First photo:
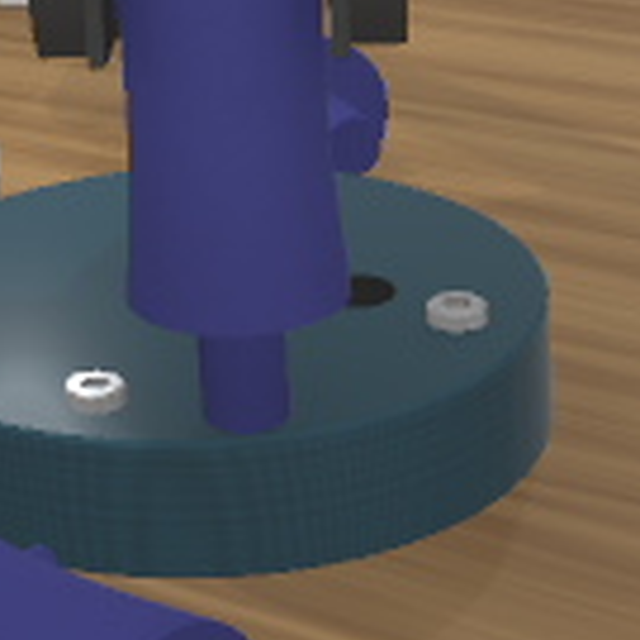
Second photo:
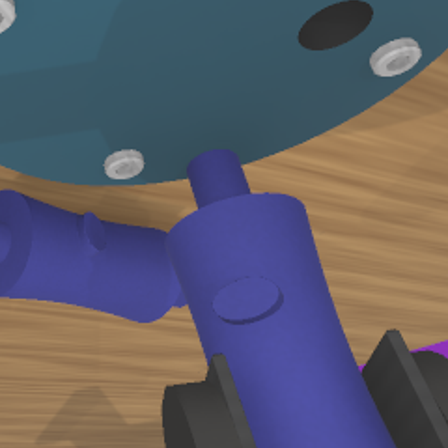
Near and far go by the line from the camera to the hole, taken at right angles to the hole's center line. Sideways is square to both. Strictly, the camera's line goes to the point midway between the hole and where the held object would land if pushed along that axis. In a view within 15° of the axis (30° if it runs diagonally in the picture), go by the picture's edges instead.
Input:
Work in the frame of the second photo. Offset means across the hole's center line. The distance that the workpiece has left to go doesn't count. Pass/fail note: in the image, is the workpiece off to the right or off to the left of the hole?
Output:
Off to the left

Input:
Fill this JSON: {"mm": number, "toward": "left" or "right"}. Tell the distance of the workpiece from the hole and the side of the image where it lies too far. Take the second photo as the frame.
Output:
{"mm": 21, "toward": "left"}

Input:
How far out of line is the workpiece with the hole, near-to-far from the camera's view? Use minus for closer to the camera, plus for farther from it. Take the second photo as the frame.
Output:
+22 mm

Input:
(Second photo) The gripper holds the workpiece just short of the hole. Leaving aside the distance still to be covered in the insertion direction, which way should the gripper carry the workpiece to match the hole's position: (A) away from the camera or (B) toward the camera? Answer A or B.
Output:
B

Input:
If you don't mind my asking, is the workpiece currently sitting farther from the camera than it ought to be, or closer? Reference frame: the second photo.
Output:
farther
